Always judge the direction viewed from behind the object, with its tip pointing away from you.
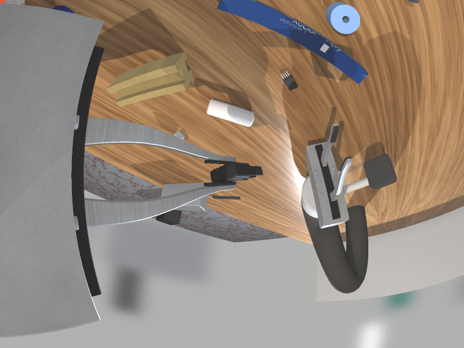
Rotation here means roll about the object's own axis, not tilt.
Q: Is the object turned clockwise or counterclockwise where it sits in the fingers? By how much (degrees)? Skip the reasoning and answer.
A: Counterclockwise, 18°

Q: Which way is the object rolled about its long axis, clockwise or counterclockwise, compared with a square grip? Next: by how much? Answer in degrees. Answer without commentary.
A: Counterclockwise, 18°
